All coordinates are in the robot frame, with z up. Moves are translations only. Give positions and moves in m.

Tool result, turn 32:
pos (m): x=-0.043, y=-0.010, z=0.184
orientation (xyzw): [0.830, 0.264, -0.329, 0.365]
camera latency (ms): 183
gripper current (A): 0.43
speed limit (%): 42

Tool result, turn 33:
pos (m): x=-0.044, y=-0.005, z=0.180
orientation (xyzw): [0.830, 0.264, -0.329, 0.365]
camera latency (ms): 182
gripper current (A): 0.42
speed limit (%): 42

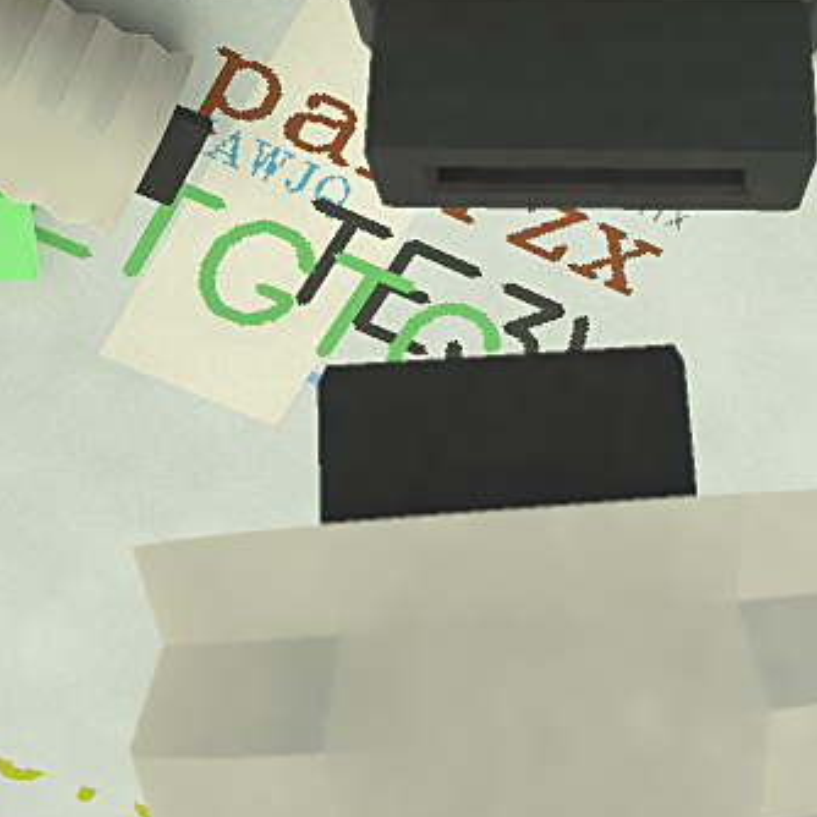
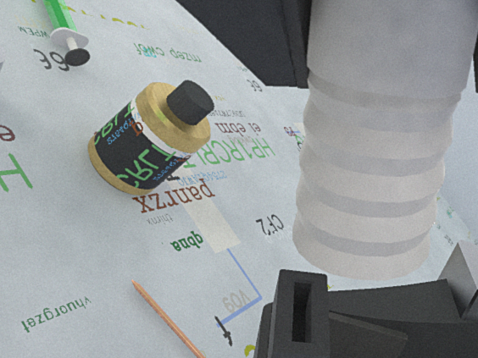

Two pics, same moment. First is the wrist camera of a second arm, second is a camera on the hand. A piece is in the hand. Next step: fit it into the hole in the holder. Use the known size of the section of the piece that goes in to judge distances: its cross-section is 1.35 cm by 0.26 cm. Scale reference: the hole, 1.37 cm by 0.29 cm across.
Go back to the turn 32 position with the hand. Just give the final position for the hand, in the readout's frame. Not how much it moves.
x=-0.043, y=-0.010, z=0.184
